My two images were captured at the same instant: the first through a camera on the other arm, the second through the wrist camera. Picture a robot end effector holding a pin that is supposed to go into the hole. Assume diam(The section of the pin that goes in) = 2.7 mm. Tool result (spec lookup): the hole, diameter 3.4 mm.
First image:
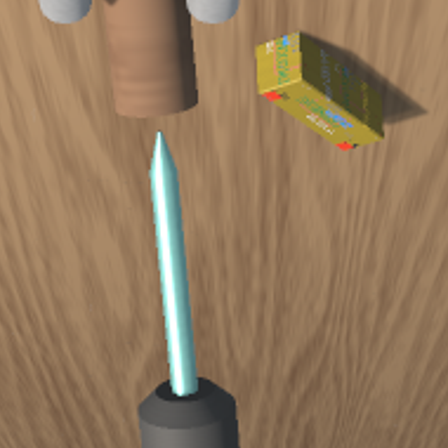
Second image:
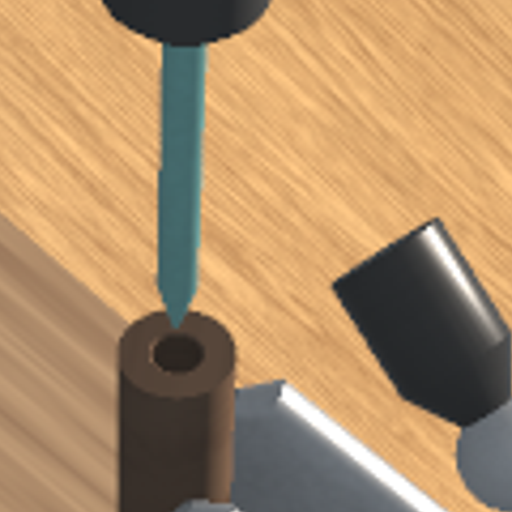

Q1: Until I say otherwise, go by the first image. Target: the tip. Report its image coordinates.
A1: (159, 131)
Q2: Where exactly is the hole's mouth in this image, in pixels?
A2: (156, 105)
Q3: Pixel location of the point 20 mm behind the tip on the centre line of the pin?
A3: (178, 320)
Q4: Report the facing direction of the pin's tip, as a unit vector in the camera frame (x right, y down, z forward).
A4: [-0.10, -0.93, -0.36]
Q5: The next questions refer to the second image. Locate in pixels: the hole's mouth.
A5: (176, 352)
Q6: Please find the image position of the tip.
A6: (176, 326)
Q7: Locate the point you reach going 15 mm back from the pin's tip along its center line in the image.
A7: (180, 165)
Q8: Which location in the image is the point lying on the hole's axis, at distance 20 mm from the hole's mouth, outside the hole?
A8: (180, 137)
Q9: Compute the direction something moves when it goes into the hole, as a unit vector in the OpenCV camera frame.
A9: [-0.04, 0.70, 0.71]
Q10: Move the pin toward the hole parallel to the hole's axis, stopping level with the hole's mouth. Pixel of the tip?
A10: (175, 352)
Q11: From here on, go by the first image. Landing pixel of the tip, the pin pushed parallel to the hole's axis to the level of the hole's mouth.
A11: (157, 105)
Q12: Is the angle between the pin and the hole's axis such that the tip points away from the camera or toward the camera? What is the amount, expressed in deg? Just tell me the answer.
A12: 0°
